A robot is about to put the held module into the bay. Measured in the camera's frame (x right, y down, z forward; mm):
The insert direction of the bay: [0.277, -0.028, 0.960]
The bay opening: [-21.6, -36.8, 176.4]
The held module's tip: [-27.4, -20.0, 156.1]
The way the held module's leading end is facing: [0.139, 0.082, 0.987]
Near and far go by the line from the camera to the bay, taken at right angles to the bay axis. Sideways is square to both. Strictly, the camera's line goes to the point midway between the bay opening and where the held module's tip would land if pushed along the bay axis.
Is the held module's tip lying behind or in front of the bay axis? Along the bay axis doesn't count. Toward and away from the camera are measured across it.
In front

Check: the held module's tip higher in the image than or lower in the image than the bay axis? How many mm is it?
Lower, 15 mm

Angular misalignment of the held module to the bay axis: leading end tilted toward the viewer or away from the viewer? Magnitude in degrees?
Away, 5.6 deg

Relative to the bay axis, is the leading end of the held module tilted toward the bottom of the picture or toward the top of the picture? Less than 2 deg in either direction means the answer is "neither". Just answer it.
Down
